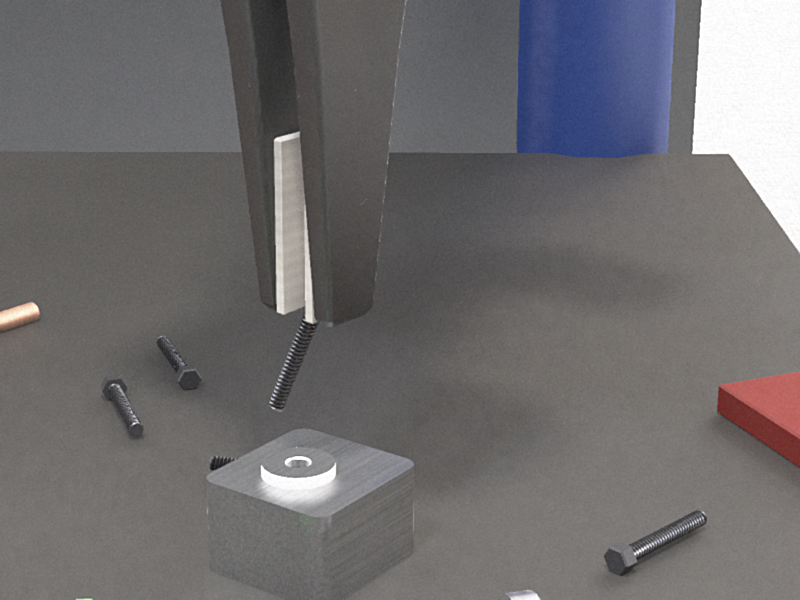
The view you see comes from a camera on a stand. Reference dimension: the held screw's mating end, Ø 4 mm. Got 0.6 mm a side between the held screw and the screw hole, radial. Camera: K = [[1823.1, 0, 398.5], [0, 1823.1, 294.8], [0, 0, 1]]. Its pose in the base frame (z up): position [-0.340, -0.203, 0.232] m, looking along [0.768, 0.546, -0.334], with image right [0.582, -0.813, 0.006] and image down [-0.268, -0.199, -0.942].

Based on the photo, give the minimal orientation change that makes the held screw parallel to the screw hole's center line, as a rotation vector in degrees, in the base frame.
[-17, -12, 0]

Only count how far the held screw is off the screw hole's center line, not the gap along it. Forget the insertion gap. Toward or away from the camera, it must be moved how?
Toward the camera

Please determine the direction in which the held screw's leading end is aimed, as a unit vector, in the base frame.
[-0.21, 0.29, -0.93]

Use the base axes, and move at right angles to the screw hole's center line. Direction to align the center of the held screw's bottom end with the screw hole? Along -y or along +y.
-y

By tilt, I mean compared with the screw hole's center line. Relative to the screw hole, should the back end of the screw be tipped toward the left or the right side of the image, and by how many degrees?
Toward the left side, 21 degrees

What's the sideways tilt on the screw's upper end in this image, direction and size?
Right, 21°
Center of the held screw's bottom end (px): (275, 407)
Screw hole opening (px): (298, 462)
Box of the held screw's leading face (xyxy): [267, 402, 283, 411]
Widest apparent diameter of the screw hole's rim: 24 px
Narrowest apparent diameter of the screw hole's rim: 10 px
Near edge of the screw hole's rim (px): (298, 467)
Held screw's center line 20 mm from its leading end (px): (306, 329)
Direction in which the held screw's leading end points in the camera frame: [-0.37, 0.88, 0.31]
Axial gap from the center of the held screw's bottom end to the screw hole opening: 12.1 mm
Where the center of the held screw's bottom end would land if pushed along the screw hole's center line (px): (276, 456)
